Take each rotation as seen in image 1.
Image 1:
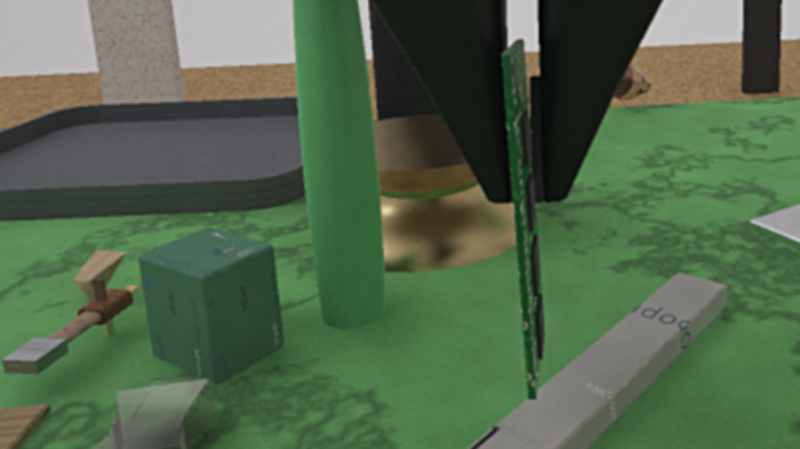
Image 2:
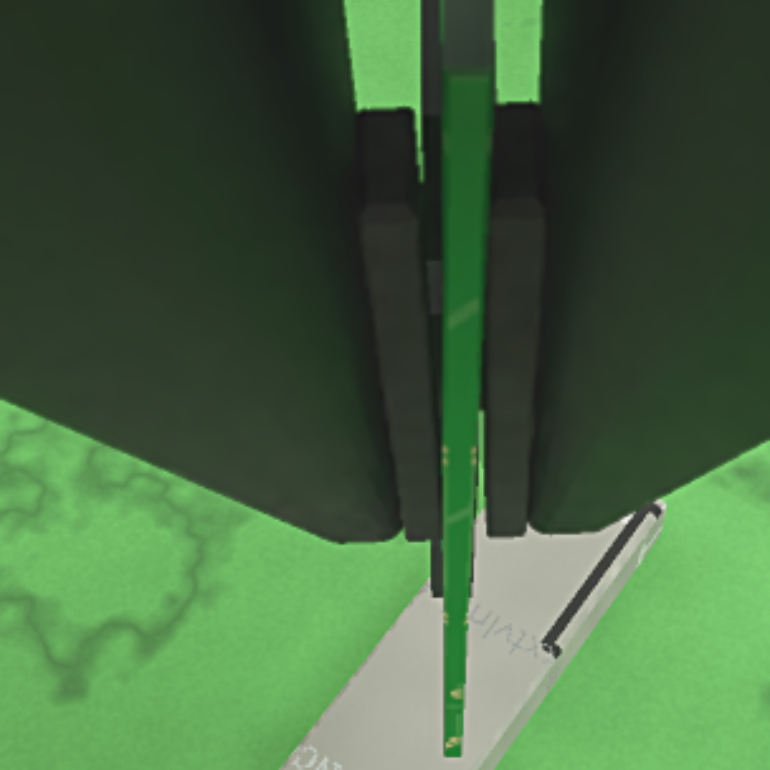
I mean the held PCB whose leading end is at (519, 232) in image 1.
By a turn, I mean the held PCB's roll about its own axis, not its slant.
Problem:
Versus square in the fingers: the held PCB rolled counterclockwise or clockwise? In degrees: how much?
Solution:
2° counterclockwise
